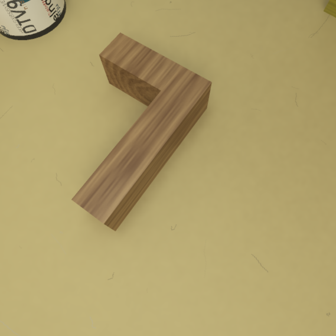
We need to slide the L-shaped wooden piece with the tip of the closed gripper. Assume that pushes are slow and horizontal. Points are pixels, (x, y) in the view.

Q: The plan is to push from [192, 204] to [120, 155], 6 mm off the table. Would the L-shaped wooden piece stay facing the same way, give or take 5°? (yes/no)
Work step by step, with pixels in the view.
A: In the view, it goes mostly left.
The center of mass is at [146, 122]. Projected to the push's height, it's at [148, 129].
The push's line passes below the center of mass.
Pushing left, below the center of mass, turns it clockwise.
Answer: no
